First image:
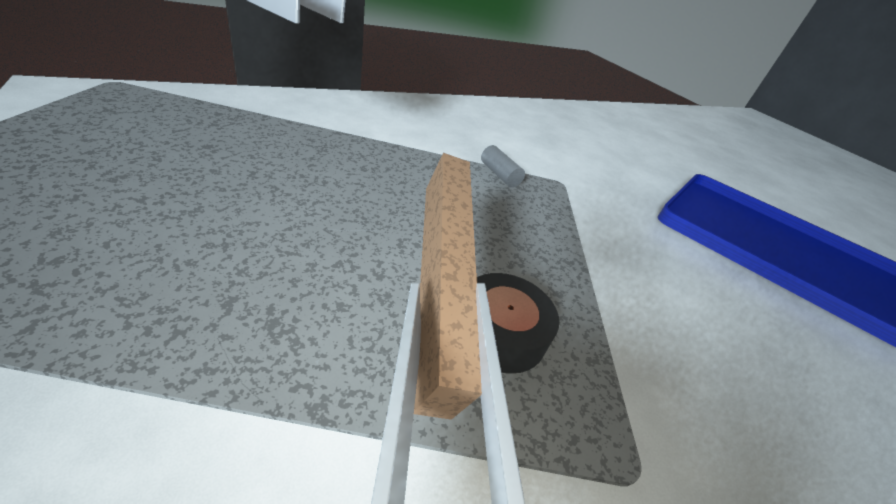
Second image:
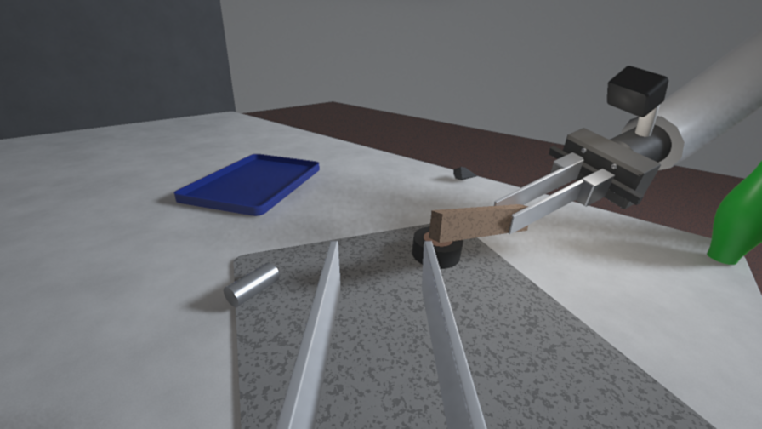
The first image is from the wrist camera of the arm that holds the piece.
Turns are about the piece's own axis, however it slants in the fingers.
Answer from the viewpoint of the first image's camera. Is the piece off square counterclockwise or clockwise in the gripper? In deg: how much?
Clockwise, 22°
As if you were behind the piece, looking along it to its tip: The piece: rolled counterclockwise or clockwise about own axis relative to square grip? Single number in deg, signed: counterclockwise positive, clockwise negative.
-22
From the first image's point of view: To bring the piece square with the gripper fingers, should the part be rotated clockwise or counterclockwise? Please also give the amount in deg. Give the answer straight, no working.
Counterclockwise, 22°
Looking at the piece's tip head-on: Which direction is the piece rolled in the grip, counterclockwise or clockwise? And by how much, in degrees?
Counterclockwise, 22°
